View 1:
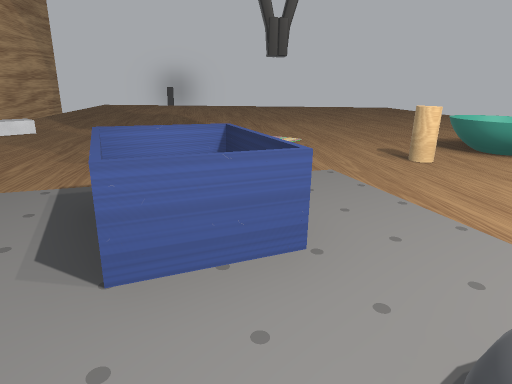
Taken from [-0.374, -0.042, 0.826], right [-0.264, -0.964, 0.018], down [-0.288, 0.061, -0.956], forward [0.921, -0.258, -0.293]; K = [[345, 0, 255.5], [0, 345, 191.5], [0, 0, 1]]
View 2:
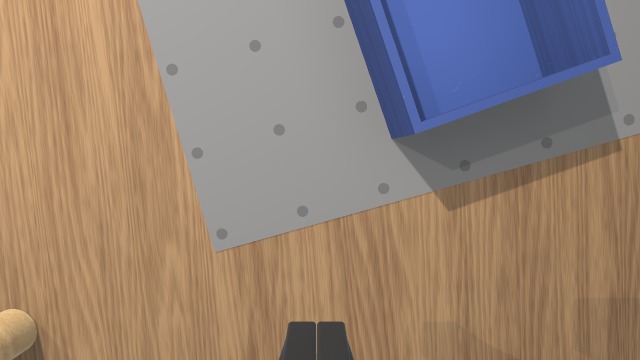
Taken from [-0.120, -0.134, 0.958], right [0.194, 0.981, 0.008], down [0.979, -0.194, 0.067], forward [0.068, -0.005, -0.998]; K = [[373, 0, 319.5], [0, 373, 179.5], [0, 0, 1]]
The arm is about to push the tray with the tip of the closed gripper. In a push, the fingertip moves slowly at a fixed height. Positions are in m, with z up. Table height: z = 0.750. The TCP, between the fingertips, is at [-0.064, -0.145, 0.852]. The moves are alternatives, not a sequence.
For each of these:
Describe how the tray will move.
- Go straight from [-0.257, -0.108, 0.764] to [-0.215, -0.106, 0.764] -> It slides, and turns counterclockwise by about 15° (seen from above).
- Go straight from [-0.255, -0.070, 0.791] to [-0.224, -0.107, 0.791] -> It slides, and turns counterclockwise by about 15° (seen from above).
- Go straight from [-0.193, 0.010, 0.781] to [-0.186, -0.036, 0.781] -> It slides along with almost no turn.
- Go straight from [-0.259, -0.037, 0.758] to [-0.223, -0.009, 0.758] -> It slides, and turns clockwise by about 25° (seen from above).
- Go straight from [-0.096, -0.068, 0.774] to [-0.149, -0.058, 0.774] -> It slides along with almost no turn.
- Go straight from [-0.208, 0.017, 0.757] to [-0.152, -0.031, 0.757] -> It slides, and turns clockwise by about 30° (seen from above).
